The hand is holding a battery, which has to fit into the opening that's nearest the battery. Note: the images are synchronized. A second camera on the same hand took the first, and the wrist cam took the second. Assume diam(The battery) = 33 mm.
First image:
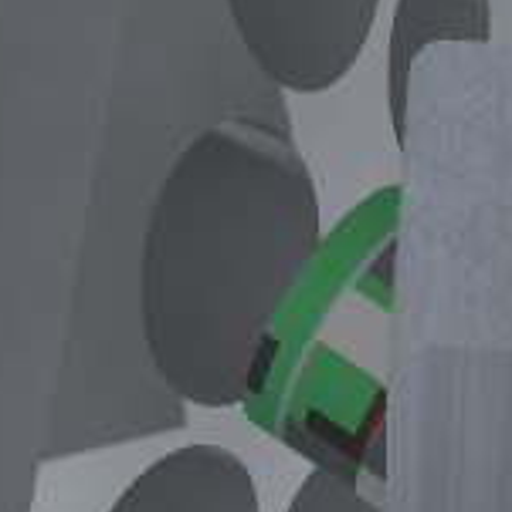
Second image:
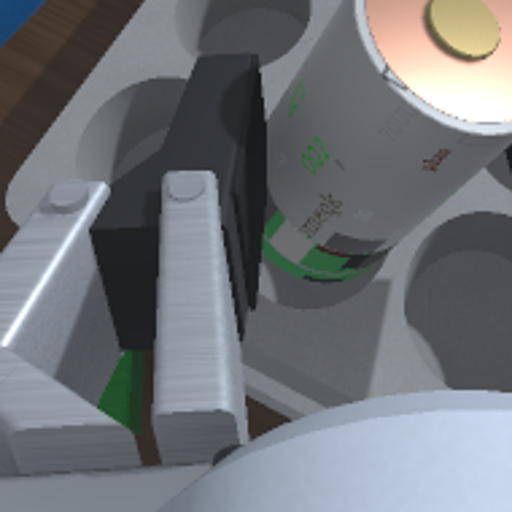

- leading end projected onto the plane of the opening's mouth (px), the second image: x=323, y=215
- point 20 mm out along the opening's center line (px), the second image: x=305, y=181
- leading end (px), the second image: x=319, y=194

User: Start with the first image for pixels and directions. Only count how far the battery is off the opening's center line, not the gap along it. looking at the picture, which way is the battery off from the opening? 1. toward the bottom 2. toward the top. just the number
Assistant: 1

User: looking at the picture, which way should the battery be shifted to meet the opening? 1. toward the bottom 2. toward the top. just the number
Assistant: 2
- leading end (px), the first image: x=330, y=306
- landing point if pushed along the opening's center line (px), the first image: x=245, y=284
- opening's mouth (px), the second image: x=312, y=219
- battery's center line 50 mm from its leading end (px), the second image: x=428, y=65
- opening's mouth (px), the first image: x=241, y=268

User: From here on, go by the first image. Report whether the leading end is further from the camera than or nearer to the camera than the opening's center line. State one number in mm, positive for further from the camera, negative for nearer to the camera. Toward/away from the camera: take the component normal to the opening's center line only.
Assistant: 1.5
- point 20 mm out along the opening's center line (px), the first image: x=388, y=305

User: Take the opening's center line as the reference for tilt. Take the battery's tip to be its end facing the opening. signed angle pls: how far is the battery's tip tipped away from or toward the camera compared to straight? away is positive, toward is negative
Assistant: -12°

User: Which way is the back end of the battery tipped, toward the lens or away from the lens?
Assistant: Away from the lens
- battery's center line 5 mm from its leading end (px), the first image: x=364, y=329

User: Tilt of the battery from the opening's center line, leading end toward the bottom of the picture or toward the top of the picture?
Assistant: up

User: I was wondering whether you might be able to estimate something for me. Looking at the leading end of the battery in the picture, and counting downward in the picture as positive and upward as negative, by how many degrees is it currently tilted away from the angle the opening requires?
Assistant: -20°

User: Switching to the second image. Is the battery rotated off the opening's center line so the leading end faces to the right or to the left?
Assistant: left
